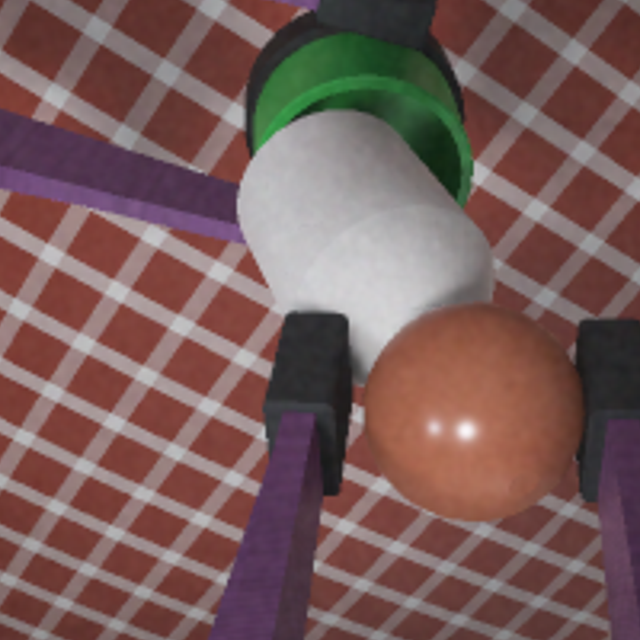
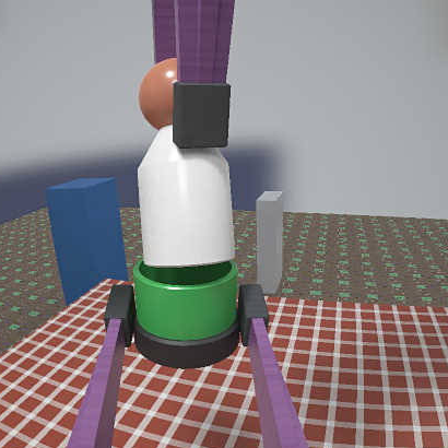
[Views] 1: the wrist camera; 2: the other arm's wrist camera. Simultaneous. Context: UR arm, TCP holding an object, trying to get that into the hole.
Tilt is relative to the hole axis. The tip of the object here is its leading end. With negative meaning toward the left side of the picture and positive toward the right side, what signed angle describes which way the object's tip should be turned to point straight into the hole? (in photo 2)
-3°
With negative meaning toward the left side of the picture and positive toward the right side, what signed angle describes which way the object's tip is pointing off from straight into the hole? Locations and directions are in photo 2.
+3°
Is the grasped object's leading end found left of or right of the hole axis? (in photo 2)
Right
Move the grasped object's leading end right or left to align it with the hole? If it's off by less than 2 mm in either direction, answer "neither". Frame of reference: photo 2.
neither
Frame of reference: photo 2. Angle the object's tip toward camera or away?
away
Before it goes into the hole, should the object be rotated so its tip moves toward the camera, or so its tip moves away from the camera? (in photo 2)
It should be rotated so its tip moves away from the camera.
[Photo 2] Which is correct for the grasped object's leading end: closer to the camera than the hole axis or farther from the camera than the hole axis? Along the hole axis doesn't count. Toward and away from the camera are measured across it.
Closer
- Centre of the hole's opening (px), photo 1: [364, 178]
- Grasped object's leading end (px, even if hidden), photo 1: [326, 193]
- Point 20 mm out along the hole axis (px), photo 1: [378, 258]
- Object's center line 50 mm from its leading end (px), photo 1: [486, 430]
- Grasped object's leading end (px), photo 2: [189, 261]
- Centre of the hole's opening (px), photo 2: [185, 265]
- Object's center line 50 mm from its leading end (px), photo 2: [177, 86]
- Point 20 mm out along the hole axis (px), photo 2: [183, 199]
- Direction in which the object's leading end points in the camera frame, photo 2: [0.07, 1.00, 0.03]
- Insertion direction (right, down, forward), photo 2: [0.01, 0.96, 0.29]
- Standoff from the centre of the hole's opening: 3.5 mm
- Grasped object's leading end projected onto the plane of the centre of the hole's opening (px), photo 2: [189, 272]
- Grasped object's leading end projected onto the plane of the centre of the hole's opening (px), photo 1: [325, 180]
